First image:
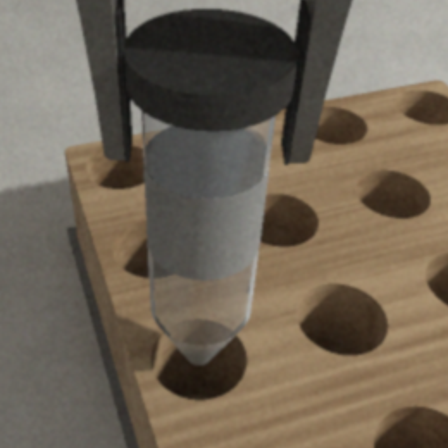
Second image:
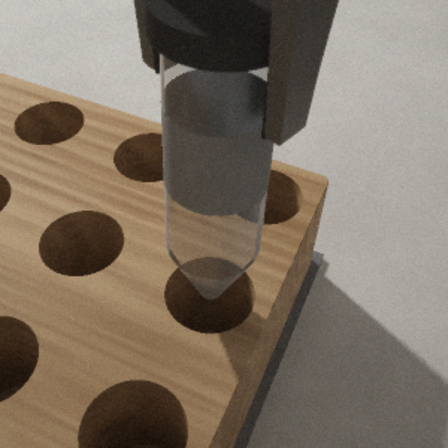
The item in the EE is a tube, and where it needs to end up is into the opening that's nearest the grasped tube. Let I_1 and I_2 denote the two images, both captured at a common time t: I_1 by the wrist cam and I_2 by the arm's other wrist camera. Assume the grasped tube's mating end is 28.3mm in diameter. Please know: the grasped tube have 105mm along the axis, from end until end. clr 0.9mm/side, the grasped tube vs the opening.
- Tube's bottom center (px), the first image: [198, 355]
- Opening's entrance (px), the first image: [199, 357]
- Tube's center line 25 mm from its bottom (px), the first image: [200, 304]
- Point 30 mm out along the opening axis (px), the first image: [201, 295]
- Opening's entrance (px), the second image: [209, 293]
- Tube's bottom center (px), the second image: [210, 290]
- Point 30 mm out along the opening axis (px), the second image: [212, 234]
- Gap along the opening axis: 0.0014 m
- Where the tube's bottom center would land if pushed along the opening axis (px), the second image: [210, 293]
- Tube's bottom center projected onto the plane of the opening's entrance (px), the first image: [198, 358]
